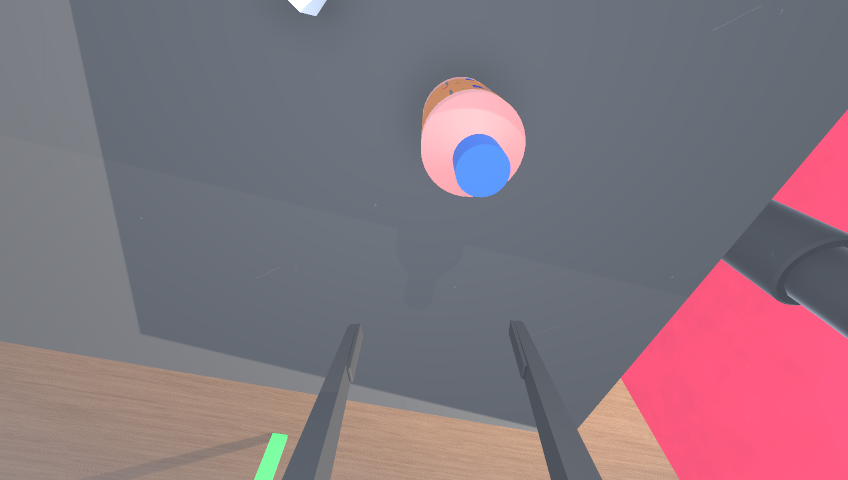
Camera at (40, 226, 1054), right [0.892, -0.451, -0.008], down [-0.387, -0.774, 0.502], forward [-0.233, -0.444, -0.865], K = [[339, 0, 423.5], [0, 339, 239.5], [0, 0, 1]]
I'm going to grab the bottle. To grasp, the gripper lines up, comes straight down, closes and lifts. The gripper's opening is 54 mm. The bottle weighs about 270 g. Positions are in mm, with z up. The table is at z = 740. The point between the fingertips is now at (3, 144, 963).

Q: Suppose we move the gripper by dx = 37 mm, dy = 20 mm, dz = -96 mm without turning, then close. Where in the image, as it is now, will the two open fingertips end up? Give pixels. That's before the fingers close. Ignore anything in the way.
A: (426, 160) and (523, 156)

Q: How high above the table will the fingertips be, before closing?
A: 126 mm

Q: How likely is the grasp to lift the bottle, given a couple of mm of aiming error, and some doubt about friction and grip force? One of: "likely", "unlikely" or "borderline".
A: likely

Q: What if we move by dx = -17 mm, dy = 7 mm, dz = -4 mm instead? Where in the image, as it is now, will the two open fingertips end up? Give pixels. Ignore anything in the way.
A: (317, 324) and (459, 321)

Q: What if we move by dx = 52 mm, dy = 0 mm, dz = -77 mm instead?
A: (468, 191) and (571, 188)
